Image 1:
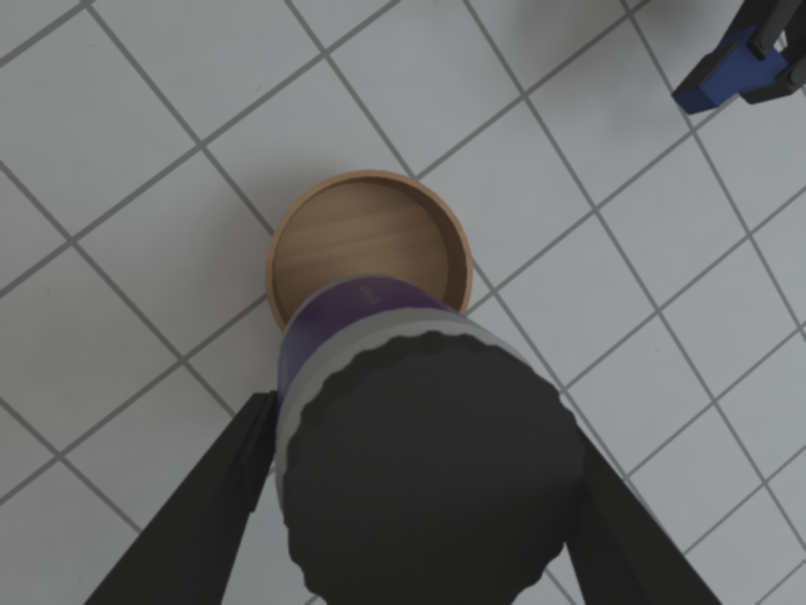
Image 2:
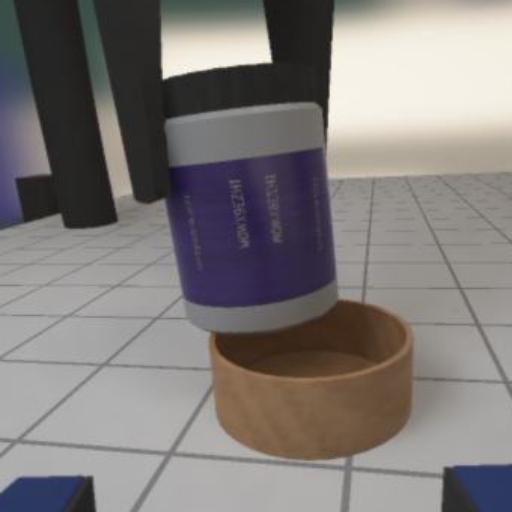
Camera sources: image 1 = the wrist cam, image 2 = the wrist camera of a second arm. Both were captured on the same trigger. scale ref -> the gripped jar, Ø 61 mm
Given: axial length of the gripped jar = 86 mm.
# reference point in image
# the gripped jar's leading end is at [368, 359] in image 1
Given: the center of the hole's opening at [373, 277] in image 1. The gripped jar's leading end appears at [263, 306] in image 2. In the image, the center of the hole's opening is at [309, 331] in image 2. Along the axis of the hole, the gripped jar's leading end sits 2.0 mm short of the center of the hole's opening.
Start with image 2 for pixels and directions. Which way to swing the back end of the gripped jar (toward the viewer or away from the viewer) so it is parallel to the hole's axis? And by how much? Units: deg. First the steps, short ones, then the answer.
If it were straight, the gripped jar would be seen about 70° from end-on
It's seen about 71° from end-on
Its back end leans 71 - 70 = 1° away from the viewer, so its leading end points toward the viewer
Answer: Toward, 1°
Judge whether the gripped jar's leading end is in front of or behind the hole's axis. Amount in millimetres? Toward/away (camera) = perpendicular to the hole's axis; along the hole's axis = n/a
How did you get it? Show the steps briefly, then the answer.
Leading end at [263, 306], hole at [309, 331]
Gap along the axis ≈ 2.0 mm
Pushed straight in, it lands at [263, 311]
Its miss has a component of 22.6 px away from the viewer
Scale that way ≈ 0.99 px/mm
Offset = 22.6 / 0.99 = 22.8 mm
Answer: Behind, 22.8 mm
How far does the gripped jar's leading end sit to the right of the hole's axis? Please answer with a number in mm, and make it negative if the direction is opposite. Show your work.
Leading end at [263, 306], hole at [309, 331]
Gap along the axis ≈ 2.0 mm
Pushed straight in, it lands at [263, 311]
Its miss has a component of 44.5 px to the left
Scale that way ≈ 2.62 px/mm
Offset = 44.5 / 2.62 = 17.0 mm
Answer: -17.0
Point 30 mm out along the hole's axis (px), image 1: [387, 286]
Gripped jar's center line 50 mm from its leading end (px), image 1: [400, 418]
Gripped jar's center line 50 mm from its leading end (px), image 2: [245, 181]
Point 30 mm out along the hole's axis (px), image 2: [305, 250]
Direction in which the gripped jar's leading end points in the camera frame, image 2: [0.12, 0.95, 0.28]
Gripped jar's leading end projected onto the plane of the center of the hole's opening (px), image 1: [367, 358]
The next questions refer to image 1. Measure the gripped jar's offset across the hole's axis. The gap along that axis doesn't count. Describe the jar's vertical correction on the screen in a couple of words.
Move it up
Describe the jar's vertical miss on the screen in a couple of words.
Too far down
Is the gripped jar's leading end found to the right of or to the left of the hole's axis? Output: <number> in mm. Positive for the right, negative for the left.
-2.2
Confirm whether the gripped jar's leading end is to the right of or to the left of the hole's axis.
Left
